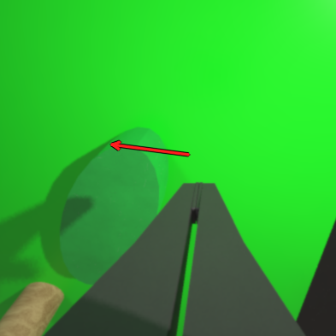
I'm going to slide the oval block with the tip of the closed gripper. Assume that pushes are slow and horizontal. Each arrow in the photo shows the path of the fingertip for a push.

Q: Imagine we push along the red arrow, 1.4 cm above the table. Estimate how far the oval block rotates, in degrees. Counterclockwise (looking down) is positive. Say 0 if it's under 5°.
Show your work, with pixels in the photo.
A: The push goes from [188, 154] to [112, 144].
In the photo, it goes mostly left.
The center of mass is at [115, 212]. Projected to the push's height, it's at [118, 208].
The push's line passes above the center of mass.
Pushing left, above the center of mass, turns it counterclockwise.
Answer: 28
